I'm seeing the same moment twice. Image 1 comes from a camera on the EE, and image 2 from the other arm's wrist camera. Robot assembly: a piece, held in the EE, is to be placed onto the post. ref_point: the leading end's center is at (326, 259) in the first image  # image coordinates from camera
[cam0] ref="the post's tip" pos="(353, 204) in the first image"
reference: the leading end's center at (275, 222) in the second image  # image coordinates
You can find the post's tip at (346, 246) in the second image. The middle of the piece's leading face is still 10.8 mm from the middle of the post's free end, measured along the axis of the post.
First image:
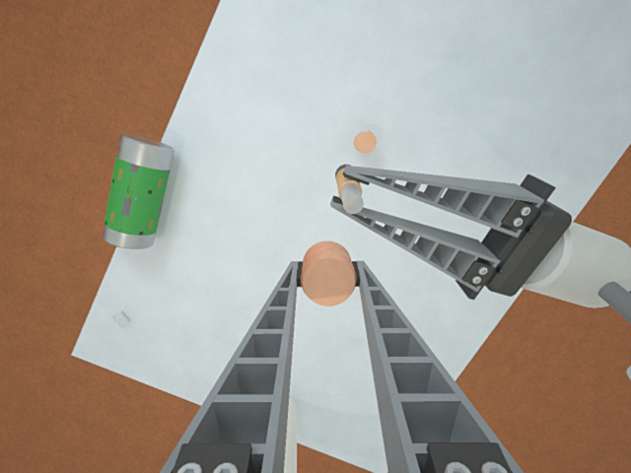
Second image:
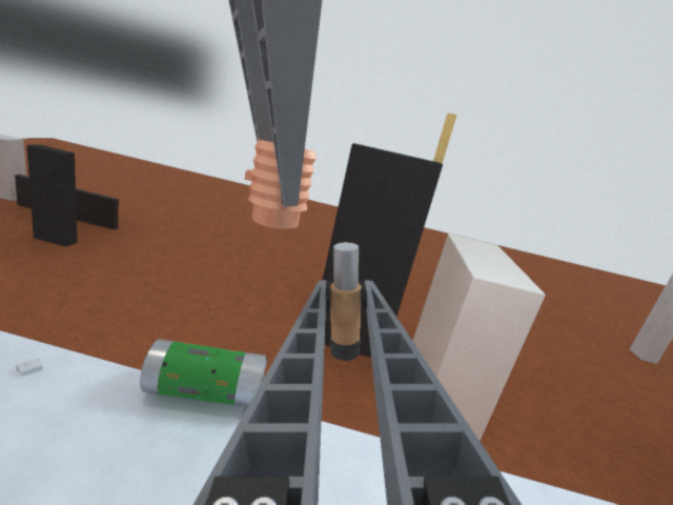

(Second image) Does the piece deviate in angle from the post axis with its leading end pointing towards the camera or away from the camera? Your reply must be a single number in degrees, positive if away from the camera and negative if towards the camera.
-3.1

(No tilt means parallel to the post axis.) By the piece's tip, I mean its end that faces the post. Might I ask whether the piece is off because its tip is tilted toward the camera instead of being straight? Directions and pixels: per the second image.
Yes

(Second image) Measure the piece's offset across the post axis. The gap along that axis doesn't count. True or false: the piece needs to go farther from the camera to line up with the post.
False

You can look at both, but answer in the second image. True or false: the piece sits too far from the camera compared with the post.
True

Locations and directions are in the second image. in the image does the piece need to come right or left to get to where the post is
right

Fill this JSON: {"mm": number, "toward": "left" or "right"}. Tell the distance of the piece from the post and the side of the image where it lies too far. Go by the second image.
{"mm": 32.7, "toward": "left"}
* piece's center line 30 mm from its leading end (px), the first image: (328, 278)
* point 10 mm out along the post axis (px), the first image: (355, 211)
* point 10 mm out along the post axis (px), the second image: (346, 226)
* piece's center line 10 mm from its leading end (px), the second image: (278, 201)
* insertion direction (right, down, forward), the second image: [0.00, 0.94, 0.35]
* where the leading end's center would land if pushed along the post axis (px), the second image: (276, 244)
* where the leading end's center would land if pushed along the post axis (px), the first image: (326, 250)

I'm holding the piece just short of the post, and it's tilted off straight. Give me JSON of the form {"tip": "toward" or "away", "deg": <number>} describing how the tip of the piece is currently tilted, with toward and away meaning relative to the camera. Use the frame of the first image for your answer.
{"tip": "away", "deg": 11.8}

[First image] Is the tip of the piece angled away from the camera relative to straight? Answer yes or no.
yes
